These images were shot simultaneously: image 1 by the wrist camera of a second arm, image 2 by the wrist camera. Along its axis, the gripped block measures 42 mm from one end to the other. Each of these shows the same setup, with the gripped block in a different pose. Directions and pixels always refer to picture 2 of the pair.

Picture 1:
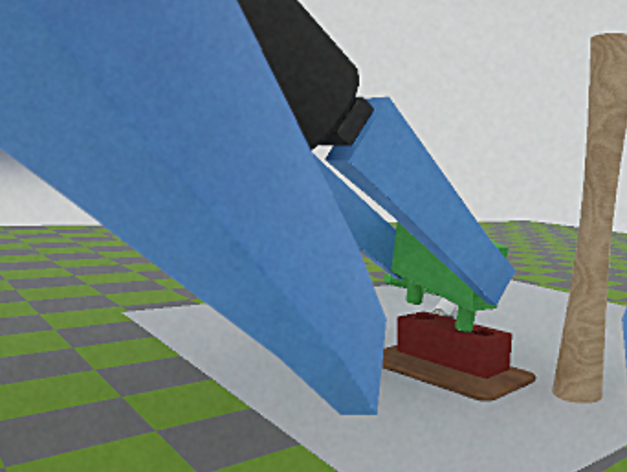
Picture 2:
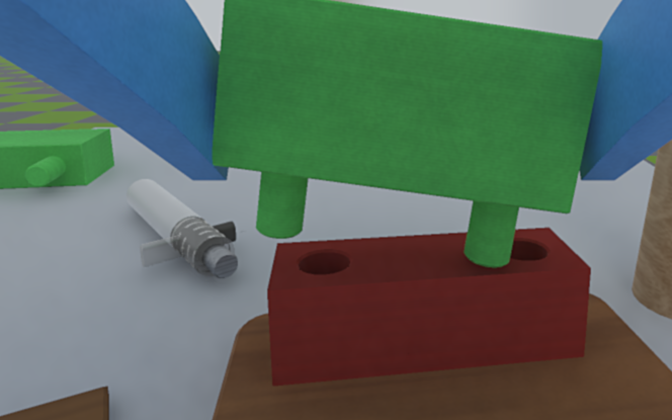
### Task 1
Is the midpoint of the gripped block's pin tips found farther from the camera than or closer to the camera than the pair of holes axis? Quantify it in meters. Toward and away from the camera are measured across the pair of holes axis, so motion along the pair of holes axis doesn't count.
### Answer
Closer, 0.0030 m
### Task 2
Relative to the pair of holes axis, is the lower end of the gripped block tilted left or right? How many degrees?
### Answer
Left, 8 degrees
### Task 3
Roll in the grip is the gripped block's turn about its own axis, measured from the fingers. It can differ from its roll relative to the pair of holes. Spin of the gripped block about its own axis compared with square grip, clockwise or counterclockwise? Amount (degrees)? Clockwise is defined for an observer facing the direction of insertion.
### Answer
0 degrees
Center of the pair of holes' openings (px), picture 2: [426, 254]
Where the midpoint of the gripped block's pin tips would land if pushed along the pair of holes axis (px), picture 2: [383, 261]

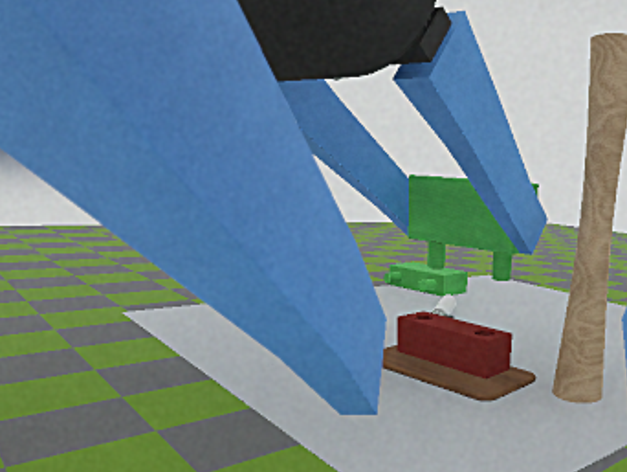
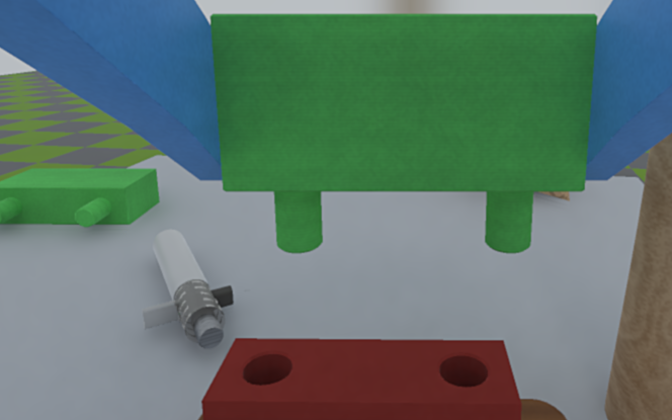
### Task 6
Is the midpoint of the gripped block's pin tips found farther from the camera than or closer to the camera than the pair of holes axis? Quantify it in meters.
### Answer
Closer, 0.0006 m
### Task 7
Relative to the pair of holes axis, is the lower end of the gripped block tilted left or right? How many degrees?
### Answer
0 degrees
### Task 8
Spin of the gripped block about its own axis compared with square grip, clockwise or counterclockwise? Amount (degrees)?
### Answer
0 degrees
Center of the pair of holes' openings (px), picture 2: [365, 368]
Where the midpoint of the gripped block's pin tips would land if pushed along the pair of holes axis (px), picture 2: [403, 368]

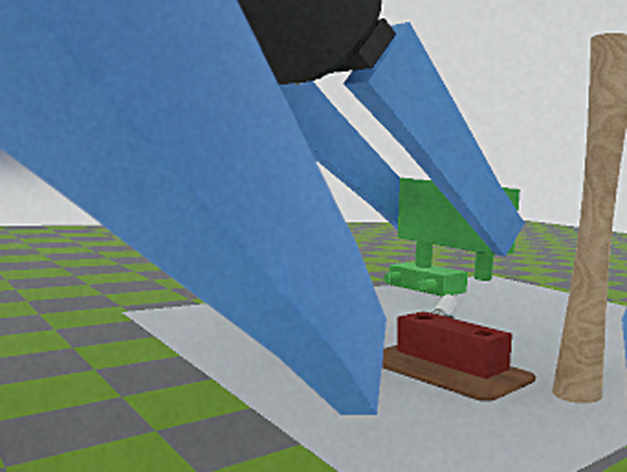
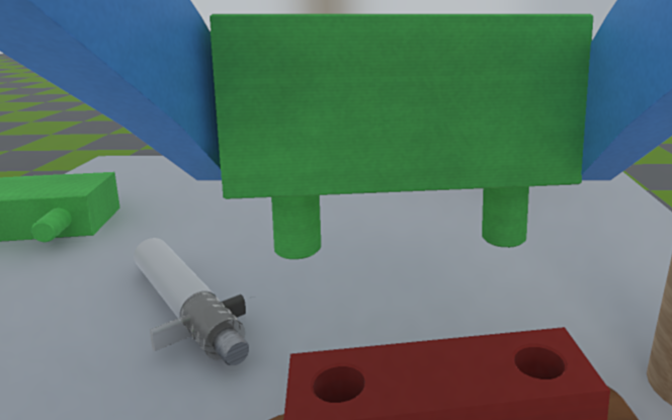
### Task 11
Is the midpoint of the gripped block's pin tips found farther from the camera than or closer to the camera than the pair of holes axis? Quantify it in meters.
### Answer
Farther, 0.0041 m
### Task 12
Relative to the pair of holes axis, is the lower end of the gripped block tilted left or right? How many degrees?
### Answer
0 degrees
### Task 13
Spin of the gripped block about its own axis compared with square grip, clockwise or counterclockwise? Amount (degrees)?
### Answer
Counterclockwise, 7 degrees
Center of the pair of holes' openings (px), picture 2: [441, 370]
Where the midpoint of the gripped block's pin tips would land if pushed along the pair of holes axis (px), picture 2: [404, 356]

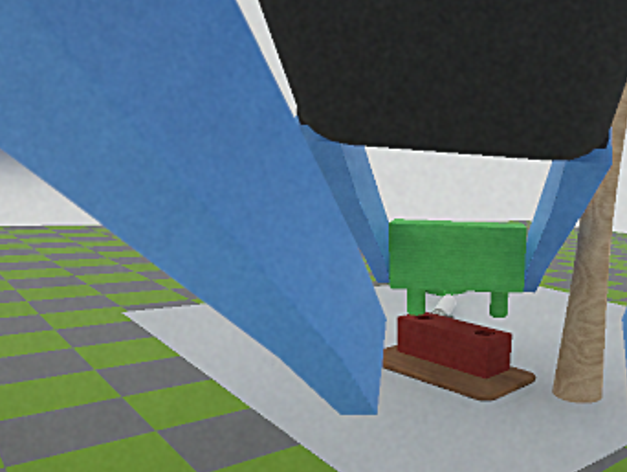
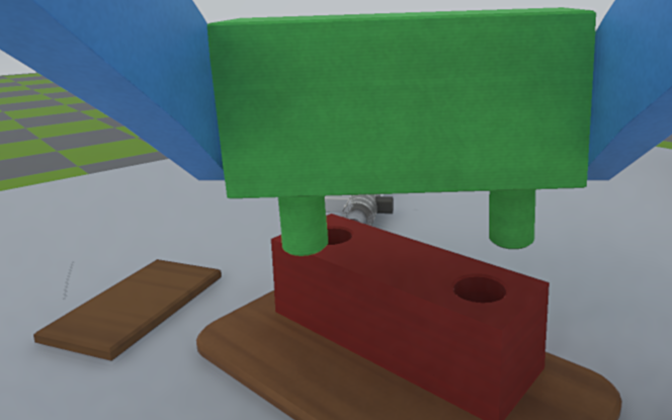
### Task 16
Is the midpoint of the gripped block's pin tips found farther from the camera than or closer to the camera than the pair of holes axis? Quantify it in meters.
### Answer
Closer, 0.0082 m
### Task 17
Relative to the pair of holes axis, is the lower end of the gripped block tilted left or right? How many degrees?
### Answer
Right, 1 degree
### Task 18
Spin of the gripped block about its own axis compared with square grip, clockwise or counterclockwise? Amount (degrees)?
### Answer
0 degrees
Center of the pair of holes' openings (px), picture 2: [397, 258]
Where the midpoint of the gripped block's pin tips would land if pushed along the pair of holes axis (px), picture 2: [408, 278]

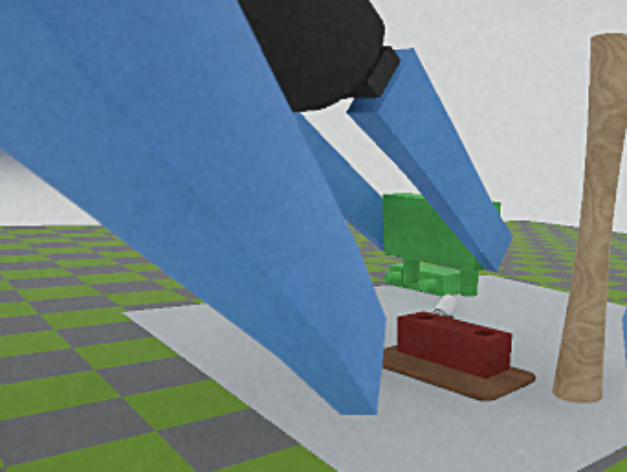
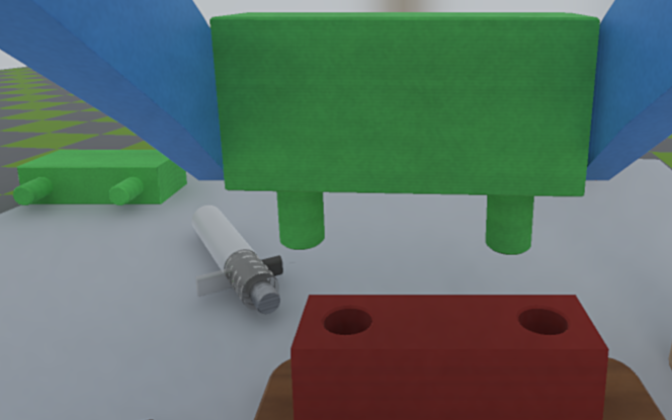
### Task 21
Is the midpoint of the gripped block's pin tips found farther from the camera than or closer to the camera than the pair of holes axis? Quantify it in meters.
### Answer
Closer, 0.0022 m
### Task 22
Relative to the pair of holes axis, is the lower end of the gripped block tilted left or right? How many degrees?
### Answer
0 degrees
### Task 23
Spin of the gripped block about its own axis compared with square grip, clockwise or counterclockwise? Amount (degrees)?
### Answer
Clockwise, 3 degrees
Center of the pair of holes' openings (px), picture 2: [445, 319]
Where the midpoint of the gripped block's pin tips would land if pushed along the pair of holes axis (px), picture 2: [404, 324]
